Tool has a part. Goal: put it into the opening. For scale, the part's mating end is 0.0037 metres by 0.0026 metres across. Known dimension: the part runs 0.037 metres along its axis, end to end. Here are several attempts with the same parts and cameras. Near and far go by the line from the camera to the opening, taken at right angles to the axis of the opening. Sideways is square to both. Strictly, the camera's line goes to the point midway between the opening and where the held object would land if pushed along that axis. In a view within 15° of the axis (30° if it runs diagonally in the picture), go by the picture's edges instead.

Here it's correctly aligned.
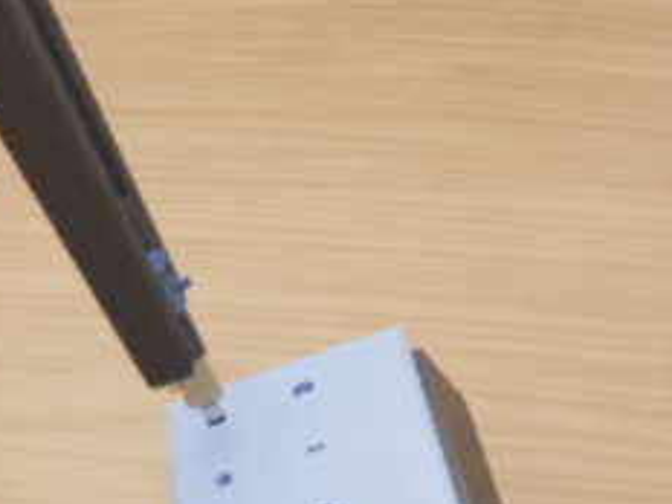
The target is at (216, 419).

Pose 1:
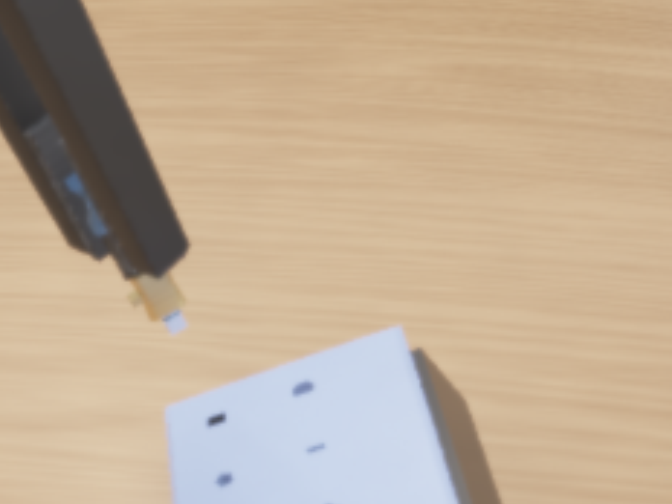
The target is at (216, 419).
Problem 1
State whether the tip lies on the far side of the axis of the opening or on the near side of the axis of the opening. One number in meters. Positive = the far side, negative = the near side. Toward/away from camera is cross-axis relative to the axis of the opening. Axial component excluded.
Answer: +0.0056

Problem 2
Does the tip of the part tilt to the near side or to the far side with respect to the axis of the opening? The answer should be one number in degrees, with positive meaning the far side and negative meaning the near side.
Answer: -0.3

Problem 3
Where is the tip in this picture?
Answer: (177, 327)

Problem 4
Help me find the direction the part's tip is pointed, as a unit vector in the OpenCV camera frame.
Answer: [0.34, 0.62, 0.71]

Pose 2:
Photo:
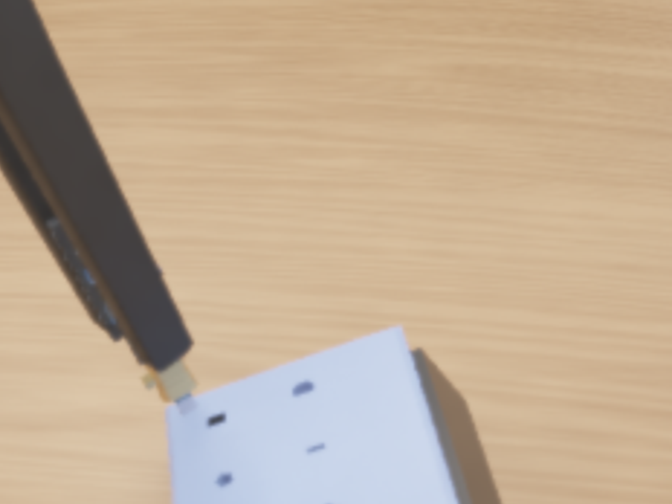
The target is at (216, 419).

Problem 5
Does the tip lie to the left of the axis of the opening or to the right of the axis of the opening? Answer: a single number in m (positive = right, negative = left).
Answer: -0.0037

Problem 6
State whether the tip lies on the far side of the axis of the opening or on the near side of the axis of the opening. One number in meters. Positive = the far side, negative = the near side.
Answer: +0.0059

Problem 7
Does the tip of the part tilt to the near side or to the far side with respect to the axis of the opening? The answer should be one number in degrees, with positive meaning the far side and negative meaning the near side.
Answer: -1.1

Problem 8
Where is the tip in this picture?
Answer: (188, 408)

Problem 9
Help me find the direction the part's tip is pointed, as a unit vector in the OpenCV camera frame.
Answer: [0.33, 0.63, 0.70]

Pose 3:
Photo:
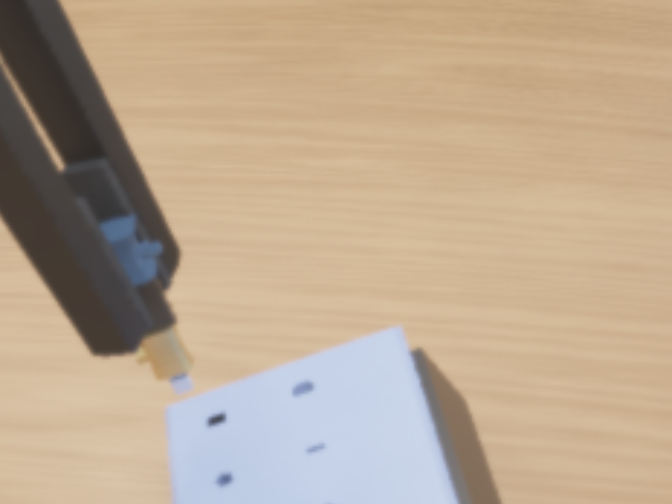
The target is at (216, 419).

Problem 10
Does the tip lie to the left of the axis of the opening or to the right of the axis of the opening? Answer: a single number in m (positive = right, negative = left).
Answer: -0.0026

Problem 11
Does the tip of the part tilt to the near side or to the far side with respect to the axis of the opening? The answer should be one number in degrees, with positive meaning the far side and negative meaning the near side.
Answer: -1.2

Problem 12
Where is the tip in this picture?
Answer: (184, 388)

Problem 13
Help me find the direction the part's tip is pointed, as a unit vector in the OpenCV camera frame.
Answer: [0.31, 0.64, 0.70]

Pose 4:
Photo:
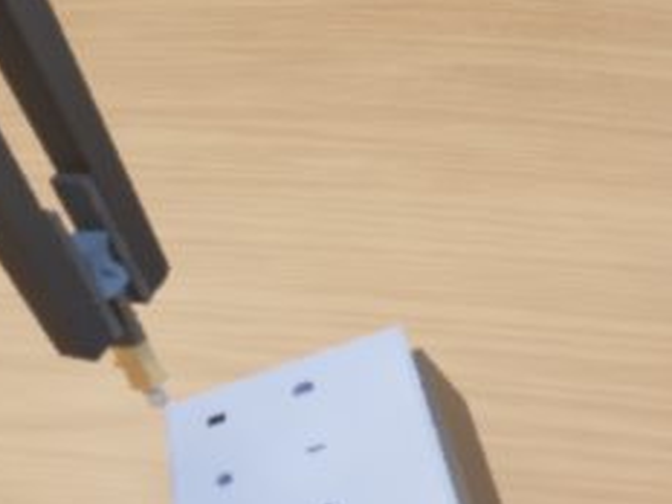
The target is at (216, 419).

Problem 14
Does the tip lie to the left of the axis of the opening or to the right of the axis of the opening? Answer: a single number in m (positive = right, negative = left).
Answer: -0.0081

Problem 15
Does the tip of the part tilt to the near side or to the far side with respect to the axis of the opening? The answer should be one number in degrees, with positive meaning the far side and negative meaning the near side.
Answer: -6.9

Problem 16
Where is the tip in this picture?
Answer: (159, 403)

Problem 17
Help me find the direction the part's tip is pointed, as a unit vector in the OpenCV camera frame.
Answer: [0.34, 0.70, 0.62]

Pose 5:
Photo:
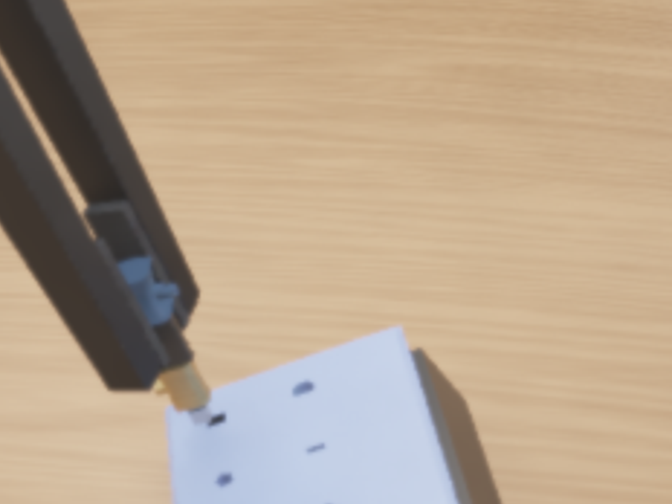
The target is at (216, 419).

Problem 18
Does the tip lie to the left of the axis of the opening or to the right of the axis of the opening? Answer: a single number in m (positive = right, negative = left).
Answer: -0.0022

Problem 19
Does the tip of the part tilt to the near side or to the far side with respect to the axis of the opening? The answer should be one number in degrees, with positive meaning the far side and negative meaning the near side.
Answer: -0.6

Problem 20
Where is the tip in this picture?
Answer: (203, 419)

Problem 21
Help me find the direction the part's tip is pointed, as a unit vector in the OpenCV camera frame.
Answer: [0.34, 0.62, 0.71]
